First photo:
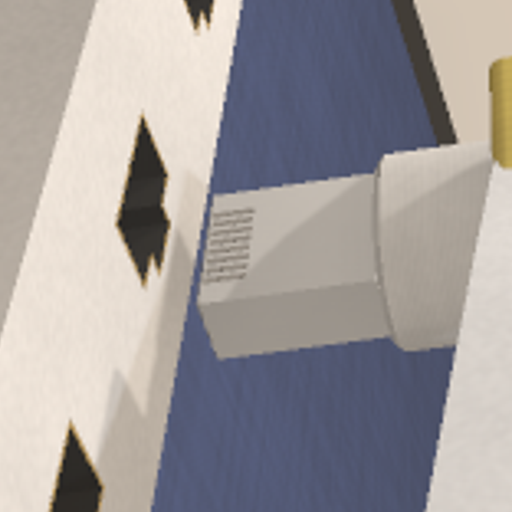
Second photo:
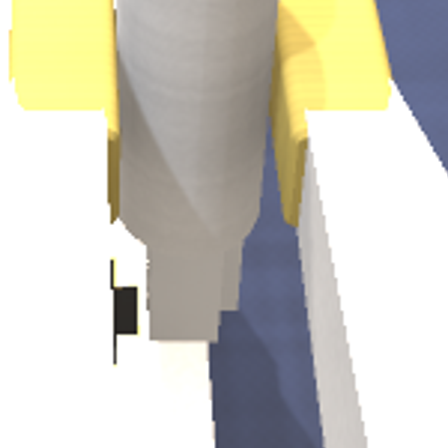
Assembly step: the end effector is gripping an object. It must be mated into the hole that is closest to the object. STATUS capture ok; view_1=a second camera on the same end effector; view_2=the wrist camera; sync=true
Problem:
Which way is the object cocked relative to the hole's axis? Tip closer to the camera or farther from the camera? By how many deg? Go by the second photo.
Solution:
Closer, 1°
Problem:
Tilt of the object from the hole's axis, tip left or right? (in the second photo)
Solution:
Left
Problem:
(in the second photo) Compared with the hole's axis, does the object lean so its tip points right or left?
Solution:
Left
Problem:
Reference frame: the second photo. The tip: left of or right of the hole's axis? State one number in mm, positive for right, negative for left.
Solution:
9.8
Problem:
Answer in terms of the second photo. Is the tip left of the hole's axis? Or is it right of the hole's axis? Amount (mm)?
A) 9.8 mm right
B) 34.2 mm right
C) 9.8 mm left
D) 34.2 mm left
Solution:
A
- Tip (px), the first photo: [213, 276]
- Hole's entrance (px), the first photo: [143, 198]
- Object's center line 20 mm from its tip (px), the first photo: [449, 243]
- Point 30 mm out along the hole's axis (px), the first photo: [506, 141]
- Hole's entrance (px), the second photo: [81, 311]
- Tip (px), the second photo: [179, 290]
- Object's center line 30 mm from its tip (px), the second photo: [191, 77]
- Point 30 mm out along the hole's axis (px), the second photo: [72, 106]
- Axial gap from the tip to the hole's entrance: 3.0 mm
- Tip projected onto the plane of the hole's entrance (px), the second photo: [179, 309]
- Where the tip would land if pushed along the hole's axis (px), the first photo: [179, 281]
